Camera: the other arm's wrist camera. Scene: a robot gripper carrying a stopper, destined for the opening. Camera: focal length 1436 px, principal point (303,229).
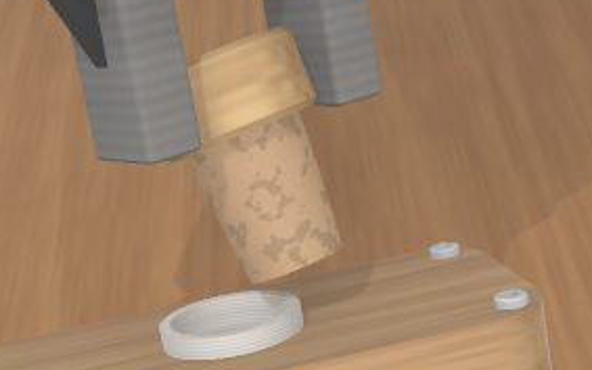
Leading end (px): (297,264)
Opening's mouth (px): (229,313)
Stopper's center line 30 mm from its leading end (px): (219,79)
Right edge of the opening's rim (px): (289,302)
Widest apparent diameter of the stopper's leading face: 99 px
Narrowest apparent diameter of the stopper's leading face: 10 px
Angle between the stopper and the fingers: 15.6°
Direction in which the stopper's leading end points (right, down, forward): [0.38, 0.92, 0.08]
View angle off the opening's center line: 73.3°
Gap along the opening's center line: 4.2 mm
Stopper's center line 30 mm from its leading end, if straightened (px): (261,68)
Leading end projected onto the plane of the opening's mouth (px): (301,291)
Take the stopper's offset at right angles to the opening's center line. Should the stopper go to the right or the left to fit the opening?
It should go to the left.
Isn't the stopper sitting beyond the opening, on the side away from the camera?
Yes
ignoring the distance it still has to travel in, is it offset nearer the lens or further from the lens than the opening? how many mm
further from the lens, 4.7 mm
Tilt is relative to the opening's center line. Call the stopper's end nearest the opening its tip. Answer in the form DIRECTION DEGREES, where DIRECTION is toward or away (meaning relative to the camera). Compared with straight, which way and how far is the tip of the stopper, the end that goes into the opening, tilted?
toward 9.9
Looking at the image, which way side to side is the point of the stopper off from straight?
Right
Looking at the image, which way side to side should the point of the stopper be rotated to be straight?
Left
